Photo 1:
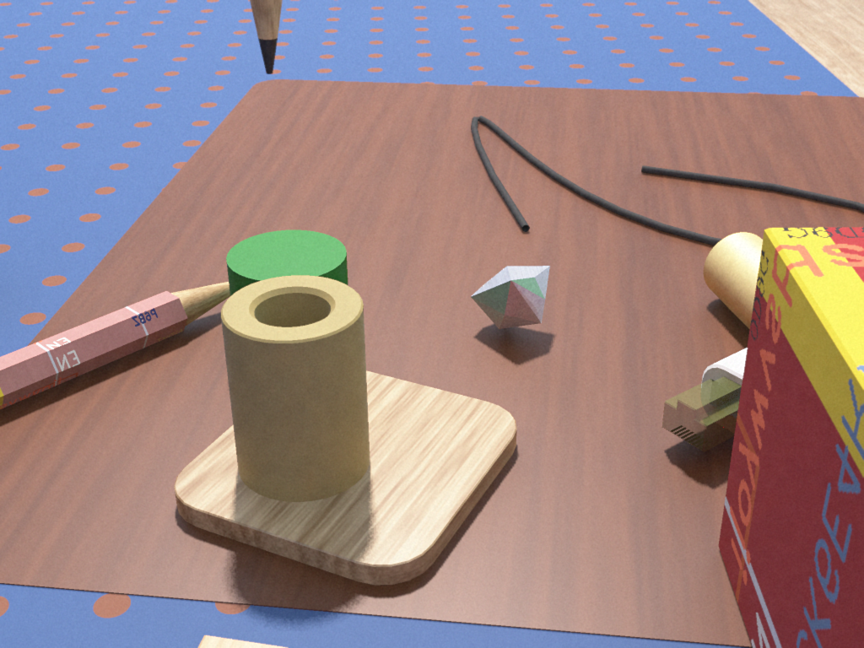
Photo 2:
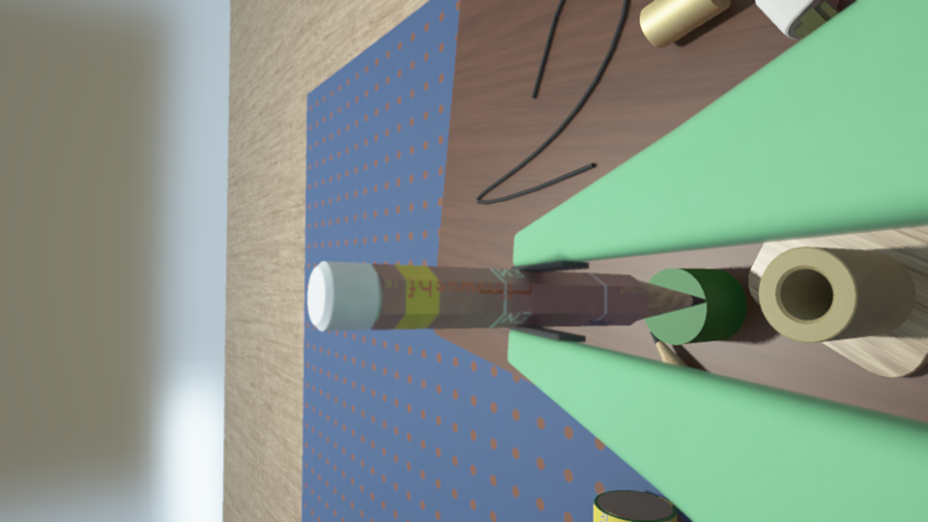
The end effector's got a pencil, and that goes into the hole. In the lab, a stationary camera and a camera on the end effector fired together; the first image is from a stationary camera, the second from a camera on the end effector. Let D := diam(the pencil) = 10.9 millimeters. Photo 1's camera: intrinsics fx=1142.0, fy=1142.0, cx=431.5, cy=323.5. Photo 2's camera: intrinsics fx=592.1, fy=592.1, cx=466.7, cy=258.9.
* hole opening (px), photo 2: (804, 294)
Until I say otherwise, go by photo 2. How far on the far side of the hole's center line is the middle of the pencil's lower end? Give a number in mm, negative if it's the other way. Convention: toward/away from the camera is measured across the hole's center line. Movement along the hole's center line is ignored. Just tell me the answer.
+0.3
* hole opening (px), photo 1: (292, 306)
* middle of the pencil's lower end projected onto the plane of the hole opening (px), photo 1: (288, 305)
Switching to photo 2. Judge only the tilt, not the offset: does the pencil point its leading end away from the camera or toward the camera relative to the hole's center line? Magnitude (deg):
toward, 2.2 degrees
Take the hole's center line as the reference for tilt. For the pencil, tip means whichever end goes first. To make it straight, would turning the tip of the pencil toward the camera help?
No
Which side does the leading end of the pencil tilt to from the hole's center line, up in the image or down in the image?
down
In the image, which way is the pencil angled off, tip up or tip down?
Tip down
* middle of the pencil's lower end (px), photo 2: (703, 301)
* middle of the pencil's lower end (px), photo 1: (269, 73)
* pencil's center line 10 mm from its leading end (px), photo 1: (266, 13)
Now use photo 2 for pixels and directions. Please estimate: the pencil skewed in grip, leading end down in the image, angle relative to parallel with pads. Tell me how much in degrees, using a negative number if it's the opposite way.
-2.2
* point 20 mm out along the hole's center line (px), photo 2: (763, 295)
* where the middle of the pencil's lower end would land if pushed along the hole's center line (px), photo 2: (803, 297)
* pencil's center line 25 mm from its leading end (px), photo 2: (627, 300)
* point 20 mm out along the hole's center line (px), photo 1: (284, 208)
